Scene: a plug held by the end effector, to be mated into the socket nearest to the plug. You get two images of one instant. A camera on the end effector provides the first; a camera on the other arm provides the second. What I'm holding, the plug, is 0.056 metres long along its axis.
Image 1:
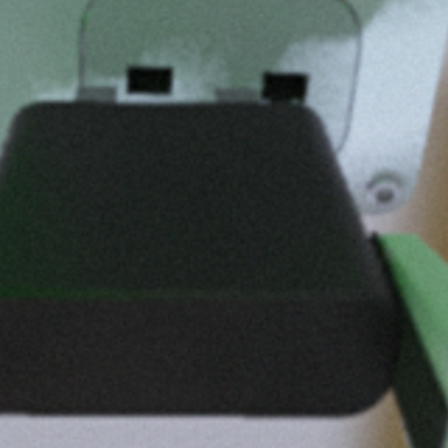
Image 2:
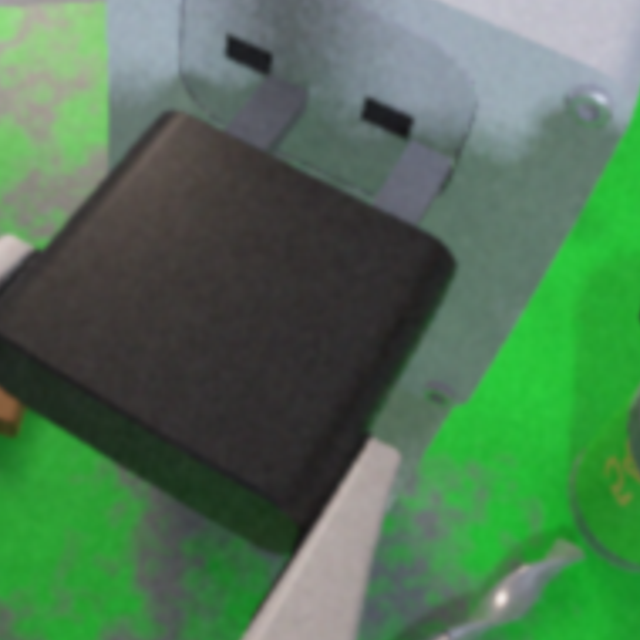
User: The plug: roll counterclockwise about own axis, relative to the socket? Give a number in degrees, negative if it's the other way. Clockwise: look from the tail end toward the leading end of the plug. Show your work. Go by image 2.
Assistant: Across its leading end, its midline runs from [269, 80] to [451, 166]
Matched to the socket, that would run from [270, 78] to [451, 168]
So it's rolled about 1° counterclockwise
Final answer: 1

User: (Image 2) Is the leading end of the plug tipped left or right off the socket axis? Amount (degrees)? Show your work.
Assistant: Leading end at [359, 122]
50 mm back along its center line: [159, 405]
If it were straight, that would be at [174, 414]
The difference has a component of 17.5 px left
At about 8.85 px/mm, that's 17.5 / 8.85 = 2.0 mm
Its tail end leans asin(2.0 / 50) = 2° that way, so its leading end points right
Final answer: 2° right

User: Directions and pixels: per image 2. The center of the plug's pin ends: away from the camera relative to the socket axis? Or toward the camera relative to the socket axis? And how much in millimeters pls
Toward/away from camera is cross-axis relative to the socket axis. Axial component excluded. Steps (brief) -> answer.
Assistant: Image 2: leading end at [359, 122], socket at [316, 86]
Image 1: leading end at [166, 96], socket at [217, 83]
Let g be the gap along the axis, d the offset away from image 2's camera, and s the offset to the right in image 2
s ≈ 7.7 mm
In image 2 it looks 0.9 mm out along the axis: 0.77 g + 0.64 d - 0.02 s = 0.9
In image 1 it looks 1.6 mm out along the axis: 0.43 g - 0.85 d - 0.3 s = 1.6
Solving: g = 3.7 mm, d = -2.8 mm
Final answer: 2.8 mm toward

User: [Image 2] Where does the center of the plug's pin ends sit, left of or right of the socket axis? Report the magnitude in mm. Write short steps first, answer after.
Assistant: Leading end at [359, 122], socket at [316, 86]
Gap along the axis ≈ 3.6 mm
Pushed straight in, it lands at [369, 105]
Its miss has a component of 54.9 px right
Scale that way ≈ 7.11 px/mm
Offset = 54.9 / 7.11 = 7.7 mm
Final answer: 7.7 mm right
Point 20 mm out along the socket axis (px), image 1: [220, 145]
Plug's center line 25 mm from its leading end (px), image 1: [167, 182]
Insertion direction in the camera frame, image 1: [0.04, -0.43, 0.90]
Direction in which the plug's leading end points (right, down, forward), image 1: [0.00, -0.43, 0.90]
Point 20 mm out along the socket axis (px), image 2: [250, 184]
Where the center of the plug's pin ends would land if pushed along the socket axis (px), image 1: [167, 86]
